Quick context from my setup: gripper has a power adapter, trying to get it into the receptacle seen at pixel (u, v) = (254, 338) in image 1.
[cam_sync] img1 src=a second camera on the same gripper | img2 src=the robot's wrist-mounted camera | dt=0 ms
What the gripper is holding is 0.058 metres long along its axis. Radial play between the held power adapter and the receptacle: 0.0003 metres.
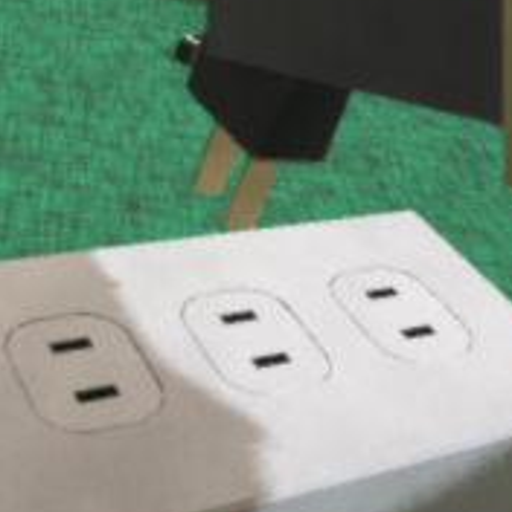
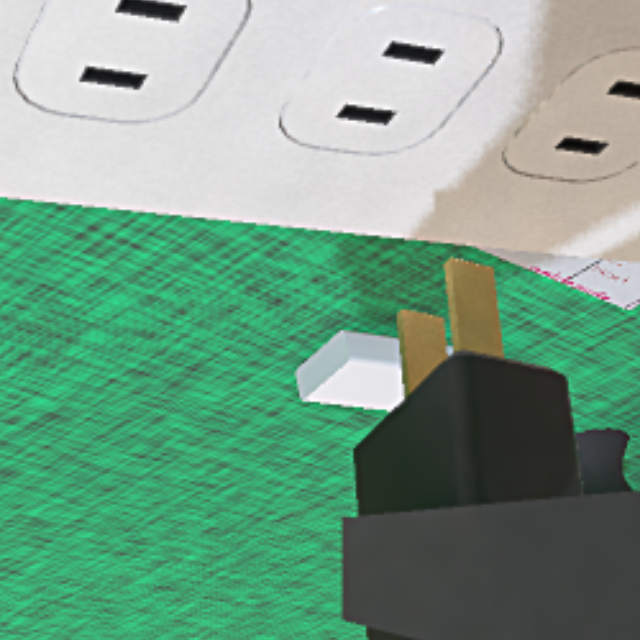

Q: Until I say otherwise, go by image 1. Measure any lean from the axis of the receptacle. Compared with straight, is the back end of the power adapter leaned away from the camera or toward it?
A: Away from the camera
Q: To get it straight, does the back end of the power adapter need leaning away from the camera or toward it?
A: Toward the camera
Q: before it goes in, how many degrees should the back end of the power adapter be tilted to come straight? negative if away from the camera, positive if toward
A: +5°
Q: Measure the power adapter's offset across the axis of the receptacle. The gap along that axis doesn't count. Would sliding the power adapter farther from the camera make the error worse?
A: Yes
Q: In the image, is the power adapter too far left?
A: Yes
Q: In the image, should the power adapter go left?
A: No
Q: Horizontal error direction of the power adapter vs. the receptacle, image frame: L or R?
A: L
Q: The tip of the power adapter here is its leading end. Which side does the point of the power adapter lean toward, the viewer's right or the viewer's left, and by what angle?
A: The viewer's left, 7°
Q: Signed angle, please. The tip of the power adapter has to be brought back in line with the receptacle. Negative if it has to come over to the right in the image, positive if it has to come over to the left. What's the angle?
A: -7°
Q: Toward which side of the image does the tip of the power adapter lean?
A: Left
